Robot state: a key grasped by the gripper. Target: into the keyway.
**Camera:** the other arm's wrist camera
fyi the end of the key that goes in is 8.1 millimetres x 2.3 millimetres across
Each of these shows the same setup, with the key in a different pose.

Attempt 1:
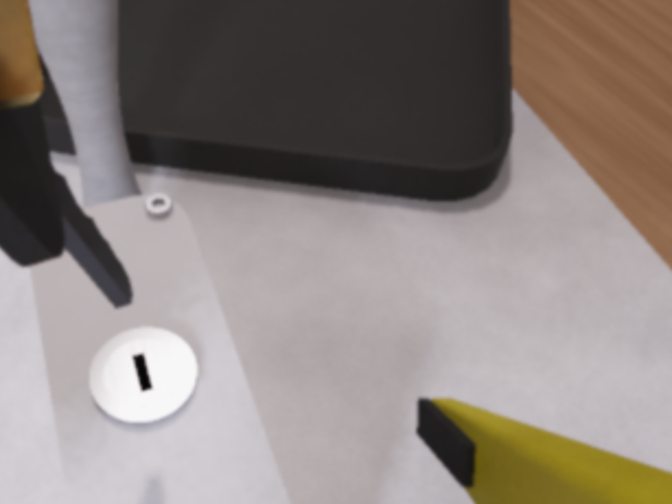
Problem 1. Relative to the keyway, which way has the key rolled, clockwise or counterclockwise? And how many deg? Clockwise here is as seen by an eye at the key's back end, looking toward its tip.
3 degrees clockwise
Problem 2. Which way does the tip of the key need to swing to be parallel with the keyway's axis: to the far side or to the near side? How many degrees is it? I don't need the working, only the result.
13 degrees to the near side
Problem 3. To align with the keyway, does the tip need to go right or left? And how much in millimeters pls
0.1 mm left
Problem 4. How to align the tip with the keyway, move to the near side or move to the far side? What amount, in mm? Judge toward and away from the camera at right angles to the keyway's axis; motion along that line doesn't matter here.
3.8 mm to the far side
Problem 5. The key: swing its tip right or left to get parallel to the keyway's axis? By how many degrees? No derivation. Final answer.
11 degrees left
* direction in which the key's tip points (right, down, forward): [0.18, 0.38, 0.91]
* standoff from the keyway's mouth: 30.0 mm

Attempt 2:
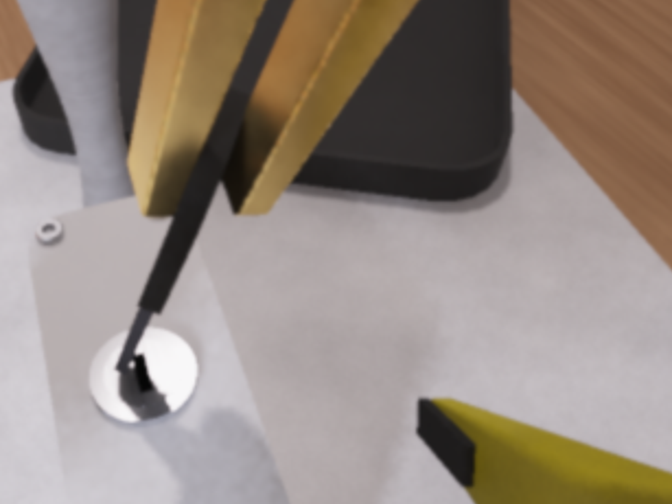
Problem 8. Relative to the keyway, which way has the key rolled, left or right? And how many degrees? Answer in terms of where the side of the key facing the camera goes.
30 degrees left
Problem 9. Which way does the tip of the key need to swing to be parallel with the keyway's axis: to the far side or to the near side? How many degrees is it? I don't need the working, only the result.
8 degrees to the near side
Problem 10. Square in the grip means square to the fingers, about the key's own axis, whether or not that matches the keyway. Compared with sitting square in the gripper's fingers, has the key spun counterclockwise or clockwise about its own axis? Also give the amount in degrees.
30 degrees clockwise
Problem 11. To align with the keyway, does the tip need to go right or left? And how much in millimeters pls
2.9 mm right
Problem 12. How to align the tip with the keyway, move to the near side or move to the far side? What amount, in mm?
2.0 mm to the near side
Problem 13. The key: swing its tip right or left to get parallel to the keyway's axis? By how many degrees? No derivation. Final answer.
18 degrees right
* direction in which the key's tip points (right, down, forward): [-0.29, 0.55, 0.79]
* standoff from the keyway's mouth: 1.9 mm

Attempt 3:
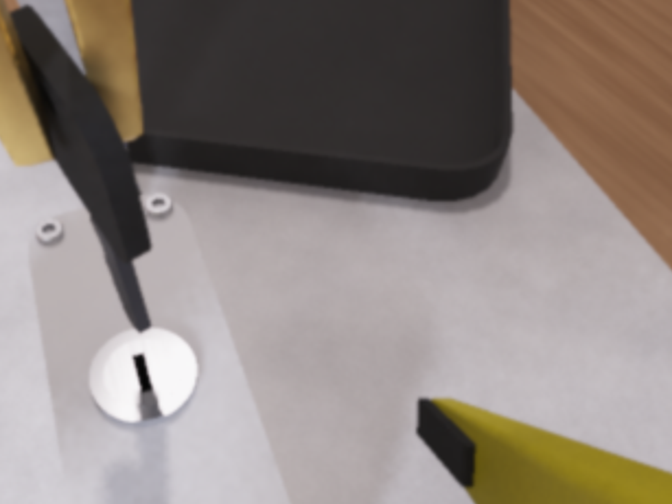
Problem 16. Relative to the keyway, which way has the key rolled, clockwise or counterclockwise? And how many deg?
16 degrees counterclockwise
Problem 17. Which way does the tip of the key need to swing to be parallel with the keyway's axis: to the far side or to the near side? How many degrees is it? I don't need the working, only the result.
6 degrees to the near side
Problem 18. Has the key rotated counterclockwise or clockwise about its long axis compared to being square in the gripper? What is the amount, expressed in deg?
16 degrees counterclockwise
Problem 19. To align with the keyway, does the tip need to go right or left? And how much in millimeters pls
1.1 mm left
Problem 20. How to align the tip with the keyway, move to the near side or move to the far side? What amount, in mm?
2.3 mm to the near side
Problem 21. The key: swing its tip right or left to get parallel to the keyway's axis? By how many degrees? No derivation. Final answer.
3 degrees left
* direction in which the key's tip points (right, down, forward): [0.08, 0.51, 0.86]
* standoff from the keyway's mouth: 12.7 mm

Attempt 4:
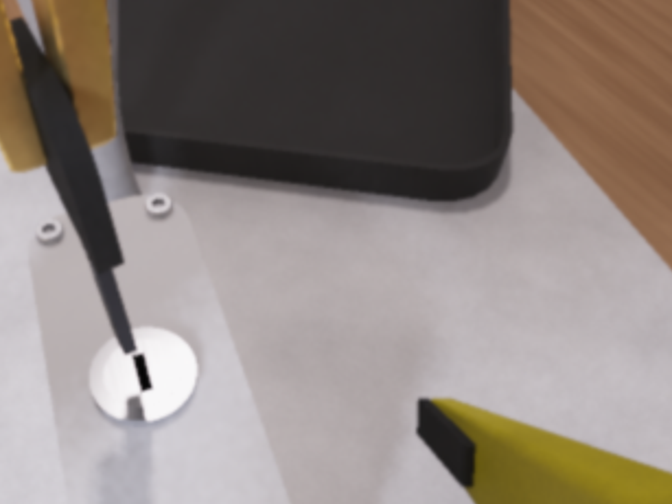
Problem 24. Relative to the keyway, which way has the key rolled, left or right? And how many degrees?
10 degrees right
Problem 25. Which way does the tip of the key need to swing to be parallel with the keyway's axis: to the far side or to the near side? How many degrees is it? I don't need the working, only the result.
1 degree to the near side
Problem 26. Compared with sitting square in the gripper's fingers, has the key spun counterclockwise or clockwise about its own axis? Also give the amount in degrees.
0 degrees
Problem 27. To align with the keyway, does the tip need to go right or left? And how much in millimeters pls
1.6 mm right
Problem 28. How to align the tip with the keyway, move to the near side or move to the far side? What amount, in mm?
0.1 mm to the far side
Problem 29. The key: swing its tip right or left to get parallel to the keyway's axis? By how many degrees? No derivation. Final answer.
2 degrees left
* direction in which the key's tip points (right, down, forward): [0.09, 0.58, 0.81]
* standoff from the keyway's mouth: 10.4 mm

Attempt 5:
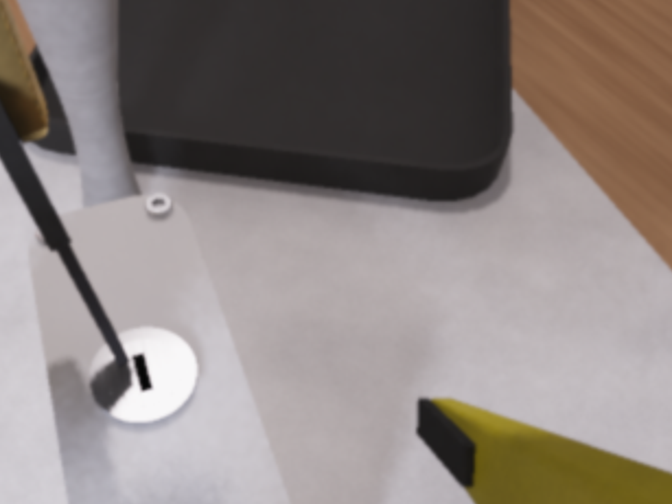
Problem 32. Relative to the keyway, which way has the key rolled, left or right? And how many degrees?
10 degrees right
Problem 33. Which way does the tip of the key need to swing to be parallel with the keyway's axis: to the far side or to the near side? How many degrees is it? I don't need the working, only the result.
15 degrees to the far side
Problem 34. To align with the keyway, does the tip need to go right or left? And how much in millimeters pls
2.8 mm right
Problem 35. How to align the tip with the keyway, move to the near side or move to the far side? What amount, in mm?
2.9 mm to the near side
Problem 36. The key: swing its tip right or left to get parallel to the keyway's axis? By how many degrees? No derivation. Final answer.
10 degrees left
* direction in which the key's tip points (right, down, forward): [0.29, 0.73, 0.62]
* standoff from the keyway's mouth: 0.8 mm

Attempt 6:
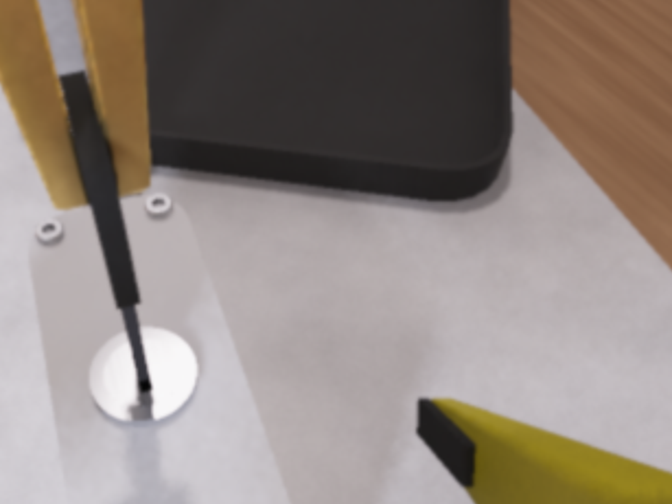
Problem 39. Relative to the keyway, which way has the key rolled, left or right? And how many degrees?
0 degrees
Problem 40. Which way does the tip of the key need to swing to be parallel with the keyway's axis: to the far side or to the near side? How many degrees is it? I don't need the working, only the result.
0 degrees
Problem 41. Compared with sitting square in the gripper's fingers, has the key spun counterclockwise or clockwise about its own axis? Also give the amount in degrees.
1 degree clockwise
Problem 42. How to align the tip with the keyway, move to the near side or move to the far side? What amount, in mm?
0.1 mm to the near side
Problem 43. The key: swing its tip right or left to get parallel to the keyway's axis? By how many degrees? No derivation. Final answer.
0 degrees
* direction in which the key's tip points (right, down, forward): [0.06, 0.61, 0.79]
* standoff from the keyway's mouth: 0.9 mm

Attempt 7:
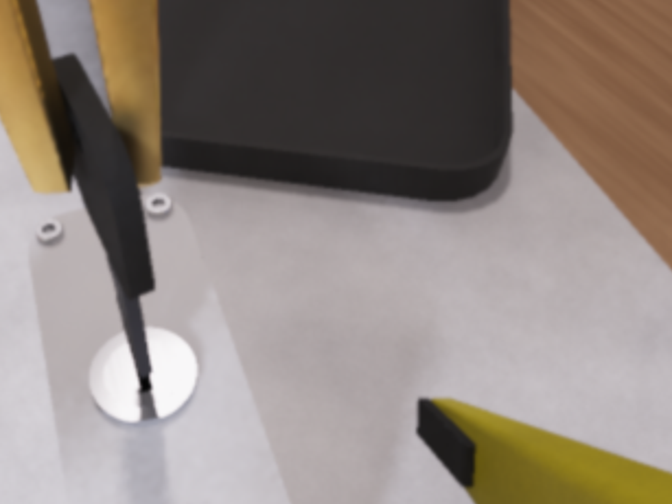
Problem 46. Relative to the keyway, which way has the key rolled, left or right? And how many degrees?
8 degrees right
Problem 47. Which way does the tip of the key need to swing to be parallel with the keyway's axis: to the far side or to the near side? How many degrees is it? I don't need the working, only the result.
0 degrees
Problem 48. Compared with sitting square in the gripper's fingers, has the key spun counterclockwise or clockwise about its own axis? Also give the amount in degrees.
20 degrees counterclockwise
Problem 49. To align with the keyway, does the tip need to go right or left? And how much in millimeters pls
0.1 mm left
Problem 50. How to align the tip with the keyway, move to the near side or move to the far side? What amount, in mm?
1.6 mm to the far side
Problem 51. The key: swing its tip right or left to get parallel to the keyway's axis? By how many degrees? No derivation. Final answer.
0 degrees
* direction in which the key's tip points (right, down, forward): [0.05, 0.61, 0.79]
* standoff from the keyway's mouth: 4.8 mm

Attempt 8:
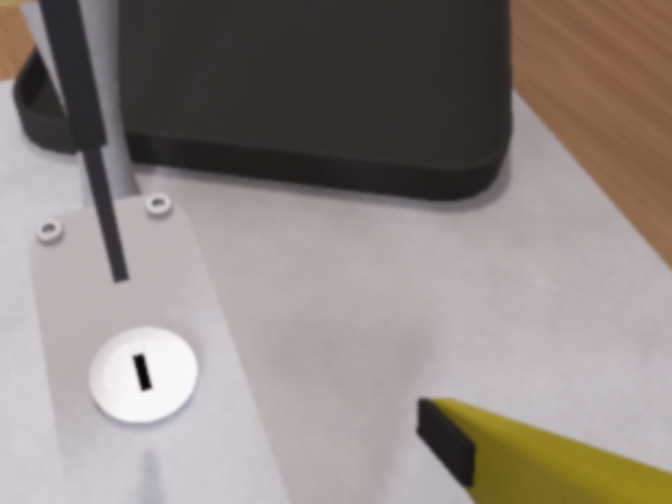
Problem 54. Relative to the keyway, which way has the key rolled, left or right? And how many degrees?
0 degrees
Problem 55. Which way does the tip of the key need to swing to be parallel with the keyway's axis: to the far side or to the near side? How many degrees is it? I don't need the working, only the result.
0 degrees
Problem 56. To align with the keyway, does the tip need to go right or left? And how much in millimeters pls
0.0 mm
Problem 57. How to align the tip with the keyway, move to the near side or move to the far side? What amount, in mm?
0.0 mm
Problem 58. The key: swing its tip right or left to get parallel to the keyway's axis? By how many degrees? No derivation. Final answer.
0 degrees
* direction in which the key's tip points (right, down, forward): [0.06, 0.61, 0.79]
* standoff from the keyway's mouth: 29.0 mm
